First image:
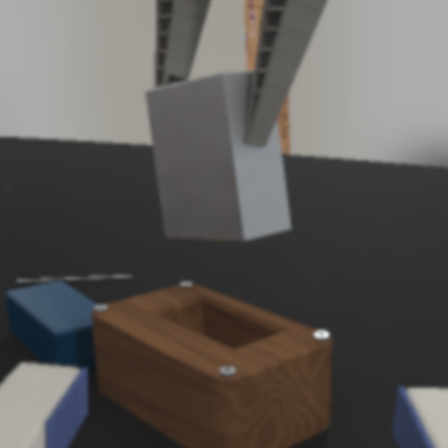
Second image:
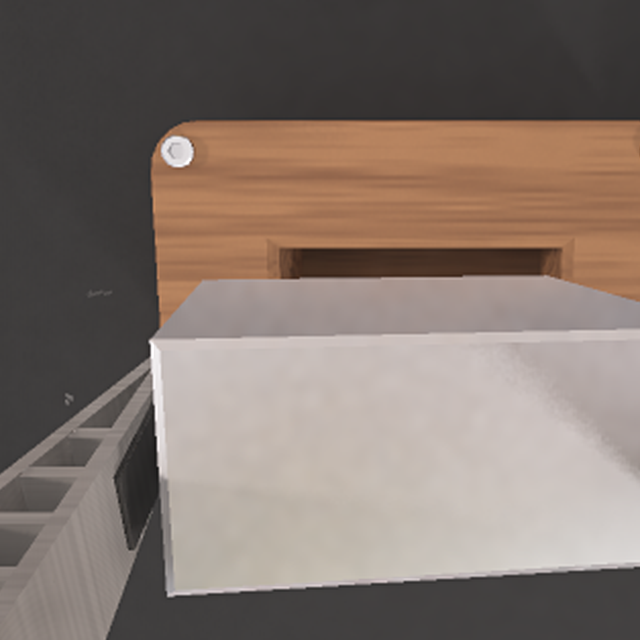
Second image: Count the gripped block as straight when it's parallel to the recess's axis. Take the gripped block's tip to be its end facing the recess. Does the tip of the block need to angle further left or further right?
Further right
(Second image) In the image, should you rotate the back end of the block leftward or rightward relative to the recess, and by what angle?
Leftward, 9.0°
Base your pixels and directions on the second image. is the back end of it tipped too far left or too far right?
right
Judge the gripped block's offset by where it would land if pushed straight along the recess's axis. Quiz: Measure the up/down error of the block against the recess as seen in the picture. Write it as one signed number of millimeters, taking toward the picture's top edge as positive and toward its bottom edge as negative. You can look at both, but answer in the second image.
-1 mm
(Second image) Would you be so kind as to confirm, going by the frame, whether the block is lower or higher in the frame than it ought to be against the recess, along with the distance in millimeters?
Lower, 1 mm
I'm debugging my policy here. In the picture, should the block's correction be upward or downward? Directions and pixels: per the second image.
Upward
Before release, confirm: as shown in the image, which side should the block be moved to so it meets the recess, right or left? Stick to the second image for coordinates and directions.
Right
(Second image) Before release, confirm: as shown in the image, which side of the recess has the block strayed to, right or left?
Left
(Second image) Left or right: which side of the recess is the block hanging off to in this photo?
left
